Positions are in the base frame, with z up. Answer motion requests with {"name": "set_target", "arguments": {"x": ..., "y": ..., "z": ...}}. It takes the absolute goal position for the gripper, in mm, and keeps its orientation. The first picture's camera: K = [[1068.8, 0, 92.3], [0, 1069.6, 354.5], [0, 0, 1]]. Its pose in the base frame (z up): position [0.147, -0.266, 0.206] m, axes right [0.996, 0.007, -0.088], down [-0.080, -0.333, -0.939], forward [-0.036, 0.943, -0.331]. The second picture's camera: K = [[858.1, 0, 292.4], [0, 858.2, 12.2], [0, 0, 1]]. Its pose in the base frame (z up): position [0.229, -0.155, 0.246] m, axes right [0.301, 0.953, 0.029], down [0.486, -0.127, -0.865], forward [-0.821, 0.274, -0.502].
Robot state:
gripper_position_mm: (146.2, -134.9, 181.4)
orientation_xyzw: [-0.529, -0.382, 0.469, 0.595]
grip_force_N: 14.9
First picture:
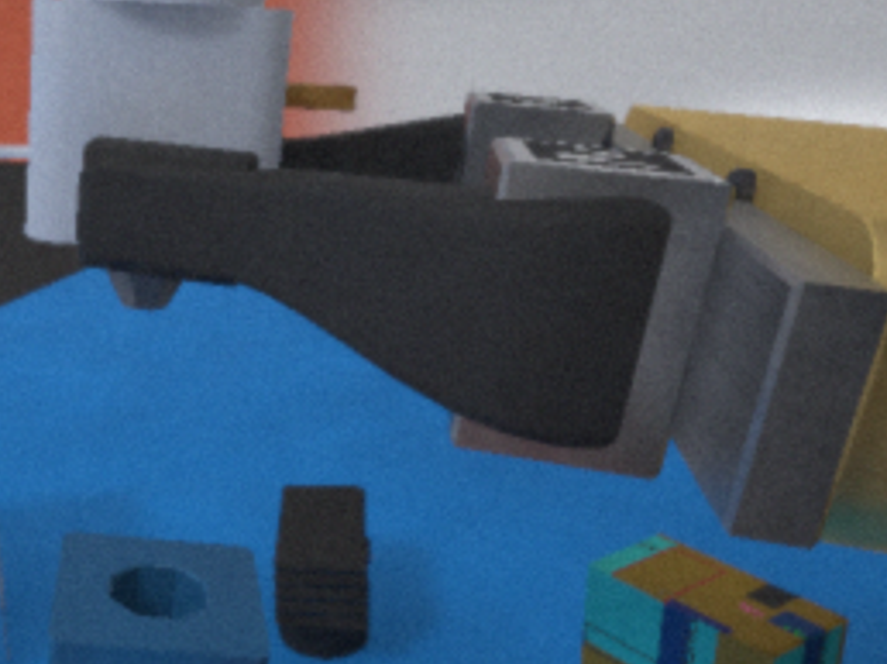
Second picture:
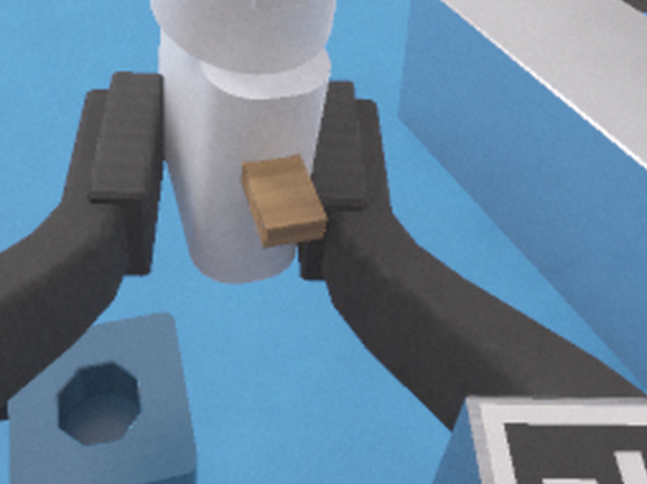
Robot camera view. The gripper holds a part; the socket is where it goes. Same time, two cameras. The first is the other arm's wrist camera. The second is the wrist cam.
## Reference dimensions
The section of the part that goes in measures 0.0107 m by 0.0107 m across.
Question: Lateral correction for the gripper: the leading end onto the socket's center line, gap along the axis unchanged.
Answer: {"name": "set_target", "arguments": {"x": 149.7, "y": -152.4, "z": 180.8}}
